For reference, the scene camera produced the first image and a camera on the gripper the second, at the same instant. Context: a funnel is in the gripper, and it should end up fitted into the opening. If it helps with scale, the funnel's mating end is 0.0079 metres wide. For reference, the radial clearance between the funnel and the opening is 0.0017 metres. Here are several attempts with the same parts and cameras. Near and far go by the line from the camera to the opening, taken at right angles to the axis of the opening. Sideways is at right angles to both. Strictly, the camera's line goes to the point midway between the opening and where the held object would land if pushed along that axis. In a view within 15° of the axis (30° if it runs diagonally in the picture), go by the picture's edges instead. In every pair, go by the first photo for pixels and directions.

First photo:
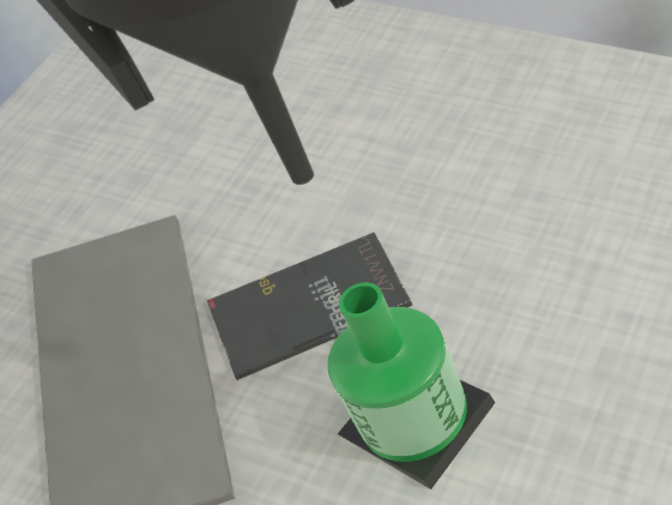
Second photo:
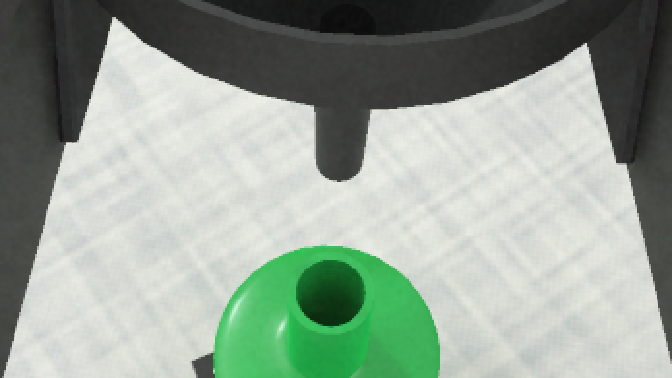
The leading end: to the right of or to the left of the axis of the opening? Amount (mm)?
Left, 0.2 mm
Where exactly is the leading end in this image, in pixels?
[302, 176]
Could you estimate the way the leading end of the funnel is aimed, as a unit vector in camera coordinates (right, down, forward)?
[0.18, 0.61, 0.77]
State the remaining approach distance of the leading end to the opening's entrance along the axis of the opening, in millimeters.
50.8 mm

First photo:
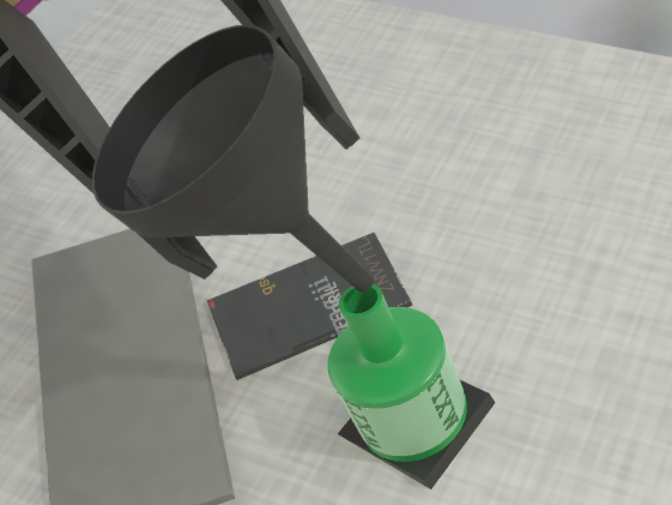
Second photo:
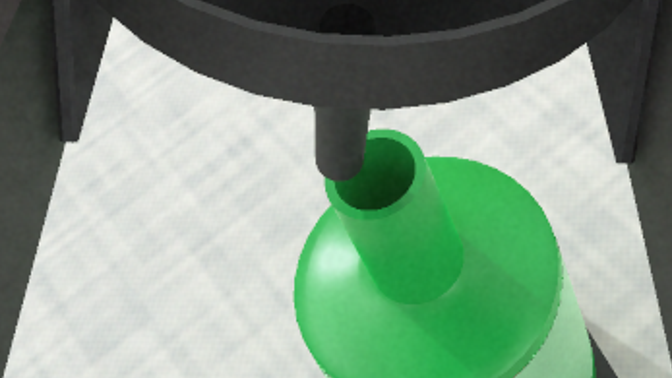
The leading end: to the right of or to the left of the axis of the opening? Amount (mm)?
Right, 3.5 mm
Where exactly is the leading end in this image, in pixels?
[365, 283]
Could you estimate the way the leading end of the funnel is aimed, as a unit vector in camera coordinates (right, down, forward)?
[0.48, 0.49, 0.72]
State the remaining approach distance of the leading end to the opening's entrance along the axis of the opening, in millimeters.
4.7 mm

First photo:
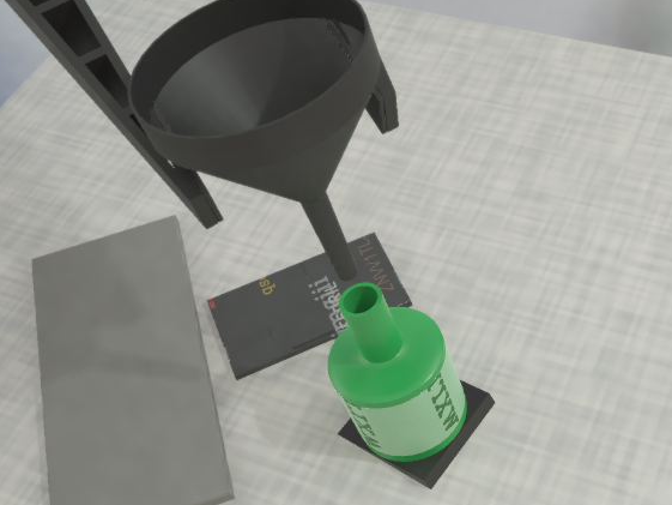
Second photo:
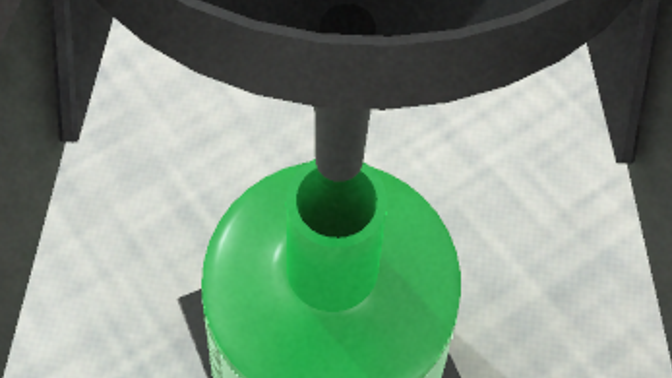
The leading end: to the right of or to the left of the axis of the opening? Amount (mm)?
0.0 mm
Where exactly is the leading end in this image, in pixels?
[348, 273]
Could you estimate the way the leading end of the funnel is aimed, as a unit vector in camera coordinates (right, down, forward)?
[0.18, 0.61, 0.77]
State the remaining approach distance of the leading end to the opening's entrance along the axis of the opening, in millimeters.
12.5 mm

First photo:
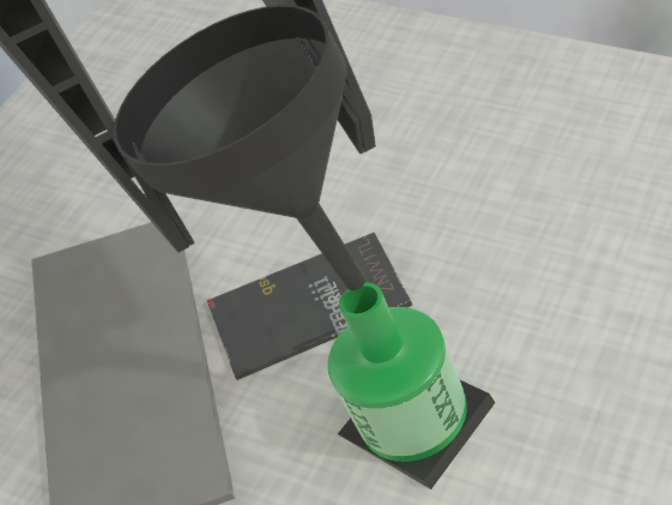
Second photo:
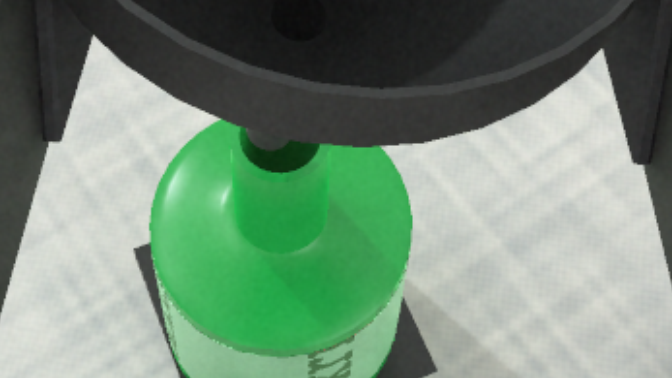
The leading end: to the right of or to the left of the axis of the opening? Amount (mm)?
Right, 1.0 mm
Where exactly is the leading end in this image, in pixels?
[356, 282]
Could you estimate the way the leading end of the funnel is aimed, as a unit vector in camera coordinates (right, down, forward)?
[0.32, 0.60, 0.73]
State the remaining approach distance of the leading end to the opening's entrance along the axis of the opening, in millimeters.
5.5 mm

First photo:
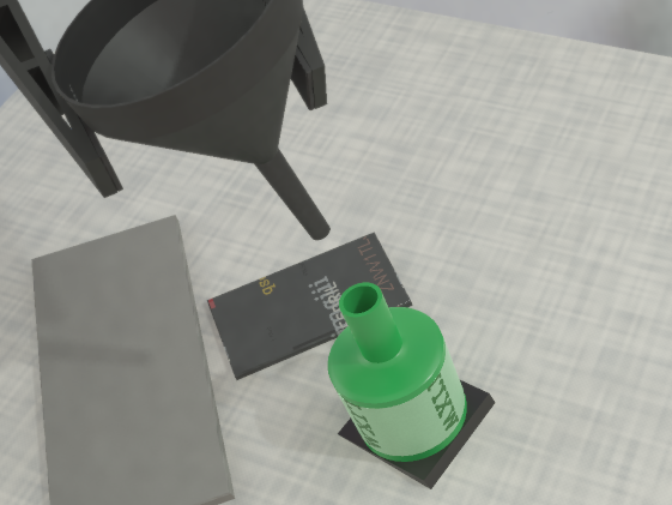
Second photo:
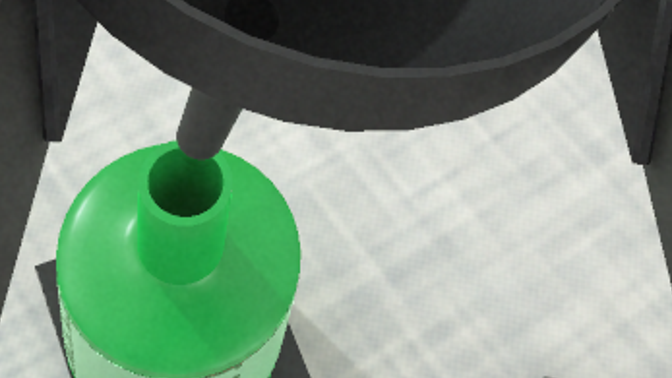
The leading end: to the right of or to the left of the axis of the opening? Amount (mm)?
Left, 2.3 mm
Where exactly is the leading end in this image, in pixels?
[320, 232]
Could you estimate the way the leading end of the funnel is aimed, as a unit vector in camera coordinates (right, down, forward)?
[0.31, 0.55, 0.77]
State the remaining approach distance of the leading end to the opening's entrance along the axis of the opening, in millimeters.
27.0 mm
